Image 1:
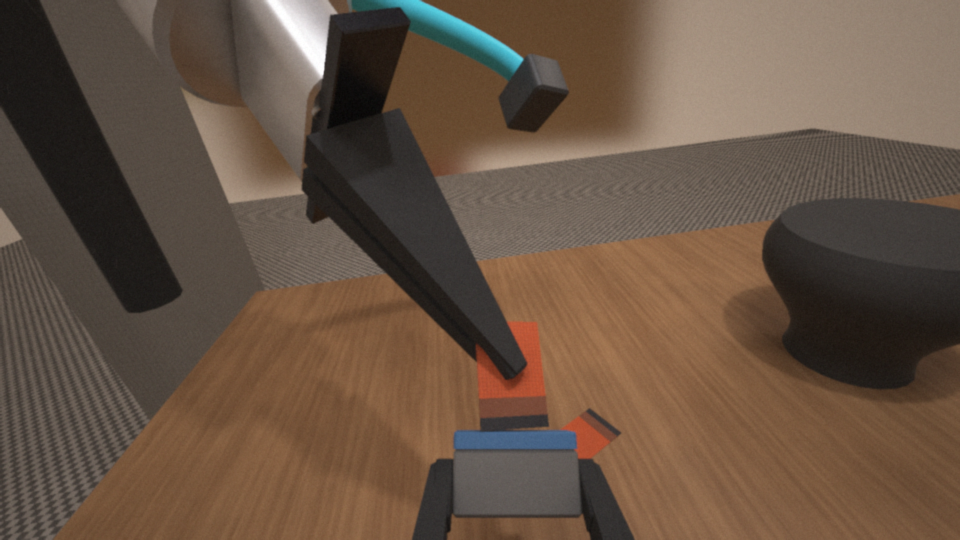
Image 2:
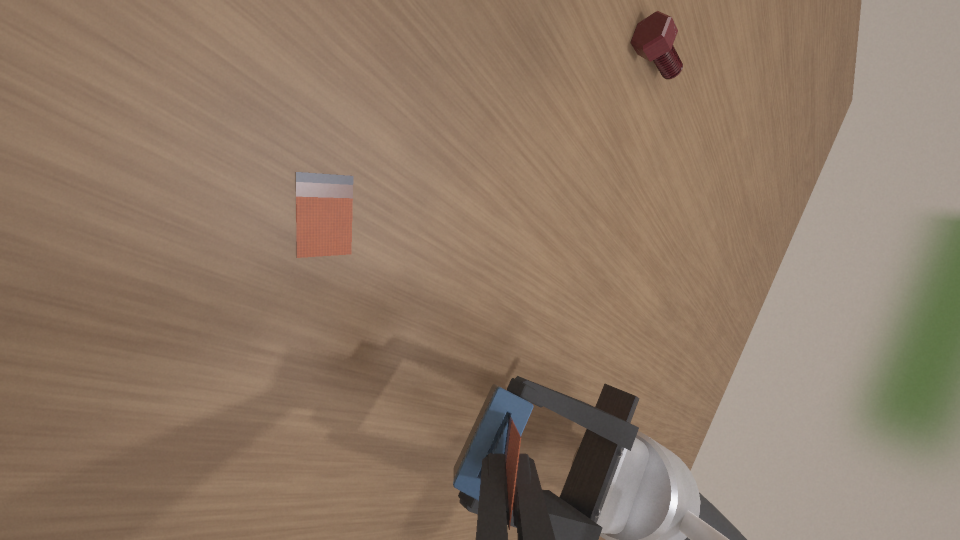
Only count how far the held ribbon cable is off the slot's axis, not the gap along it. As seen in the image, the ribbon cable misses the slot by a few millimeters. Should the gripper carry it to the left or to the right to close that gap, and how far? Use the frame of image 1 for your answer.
To the left, 0.9 mm
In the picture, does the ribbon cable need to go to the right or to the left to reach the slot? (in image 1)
It needs to go to the left.
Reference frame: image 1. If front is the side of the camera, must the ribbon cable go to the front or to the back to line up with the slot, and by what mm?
To the back, 4.2 mm.
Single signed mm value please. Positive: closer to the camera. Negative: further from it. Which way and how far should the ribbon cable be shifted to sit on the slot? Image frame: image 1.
-4.2
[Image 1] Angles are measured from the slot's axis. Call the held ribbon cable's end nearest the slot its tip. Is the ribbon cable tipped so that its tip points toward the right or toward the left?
Its tip points toward the right.
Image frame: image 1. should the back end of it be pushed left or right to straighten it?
right
